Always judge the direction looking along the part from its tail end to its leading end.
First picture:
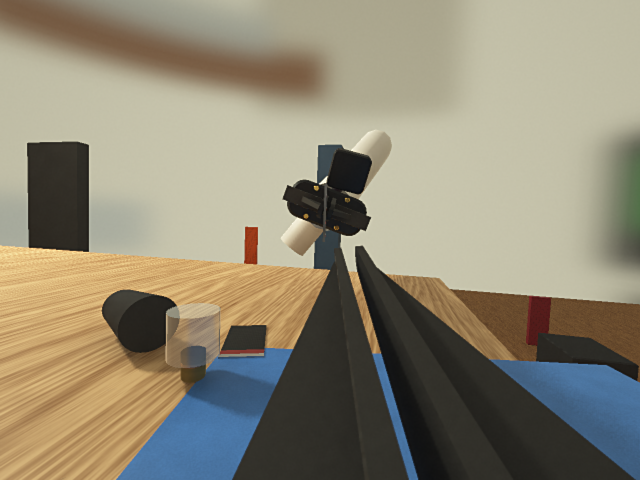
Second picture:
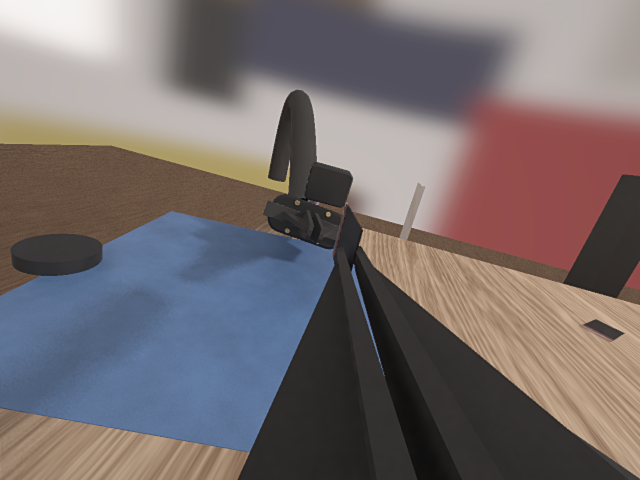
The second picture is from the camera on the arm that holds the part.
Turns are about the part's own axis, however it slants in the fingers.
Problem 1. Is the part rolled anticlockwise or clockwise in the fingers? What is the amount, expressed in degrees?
19° clockwise
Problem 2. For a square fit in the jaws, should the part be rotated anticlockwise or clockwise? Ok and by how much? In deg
19° anticlockwise
